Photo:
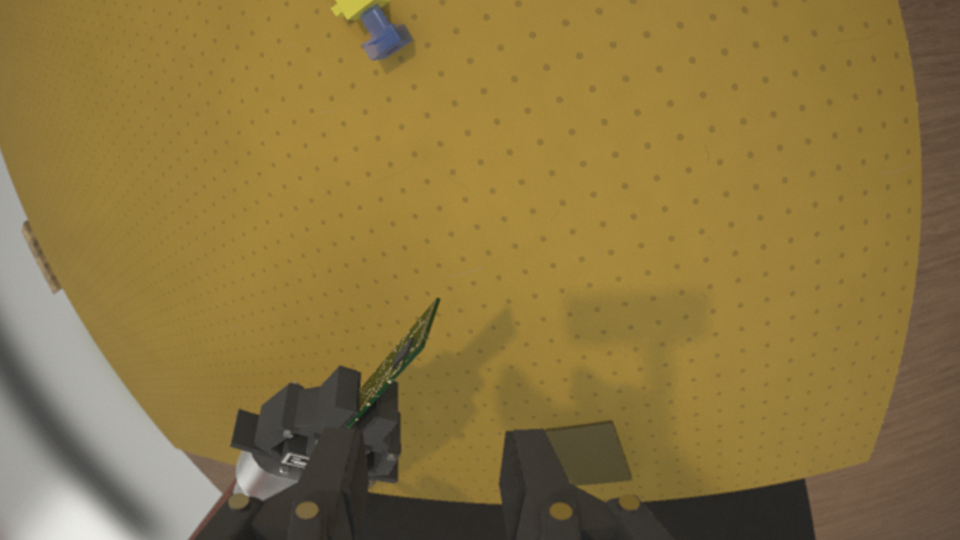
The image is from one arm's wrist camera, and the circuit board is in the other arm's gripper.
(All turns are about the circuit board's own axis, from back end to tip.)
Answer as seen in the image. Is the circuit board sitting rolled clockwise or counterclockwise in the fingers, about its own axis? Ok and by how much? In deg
clockwise, 17°
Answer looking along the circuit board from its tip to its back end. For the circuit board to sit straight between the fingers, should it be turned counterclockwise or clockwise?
counterclockwise
